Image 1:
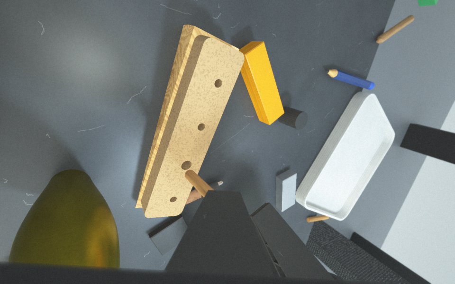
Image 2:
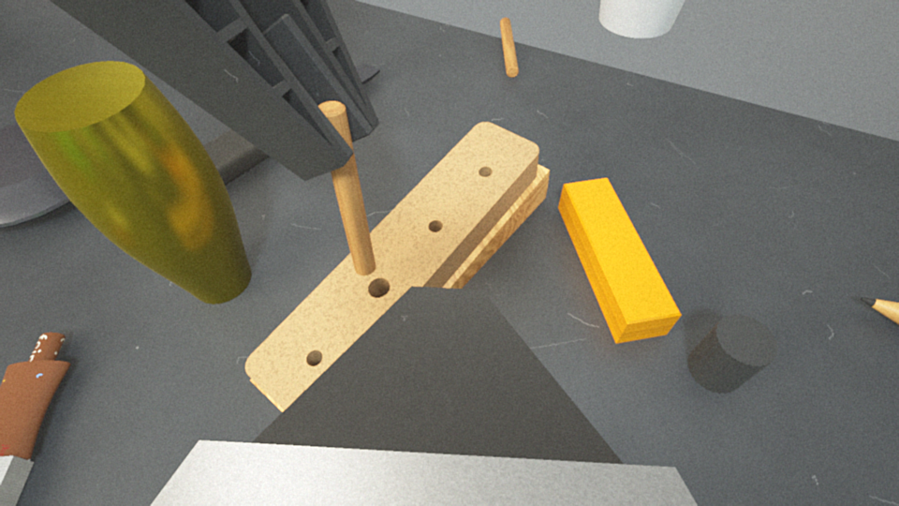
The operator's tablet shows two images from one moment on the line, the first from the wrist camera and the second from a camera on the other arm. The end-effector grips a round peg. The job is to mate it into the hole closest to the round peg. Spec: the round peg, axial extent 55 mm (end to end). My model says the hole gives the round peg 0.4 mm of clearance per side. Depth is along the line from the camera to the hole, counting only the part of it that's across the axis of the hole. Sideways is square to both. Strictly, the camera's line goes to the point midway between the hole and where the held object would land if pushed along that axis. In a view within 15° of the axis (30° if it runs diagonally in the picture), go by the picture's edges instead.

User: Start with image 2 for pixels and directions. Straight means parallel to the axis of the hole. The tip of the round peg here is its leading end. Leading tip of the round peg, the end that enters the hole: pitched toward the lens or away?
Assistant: Toward the lens
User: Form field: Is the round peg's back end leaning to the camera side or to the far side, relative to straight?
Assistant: The back end leans 8° to the far side.
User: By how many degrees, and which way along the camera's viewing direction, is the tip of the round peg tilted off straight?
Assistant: 8° toward the camera
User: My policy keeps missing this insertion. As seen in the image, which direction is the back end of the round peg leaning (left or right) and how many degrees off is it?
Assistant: Right, 11 degrees
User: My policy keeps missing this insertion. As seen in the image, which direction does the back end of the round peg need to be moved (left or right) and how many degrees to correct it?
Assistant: Left, 11 degrees
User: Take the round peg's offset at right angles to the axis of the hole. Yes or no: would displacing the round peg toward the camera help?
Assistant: Yes
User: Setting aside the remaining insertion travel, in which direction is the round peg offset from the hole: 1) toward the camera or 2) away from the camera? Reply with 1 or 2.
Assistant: 2
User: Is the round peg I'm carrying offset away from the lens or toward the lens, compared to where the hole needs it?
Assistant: It's offset away from the lens.
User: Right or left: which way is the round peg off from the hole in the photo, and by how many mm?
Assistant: Left, 1 mm
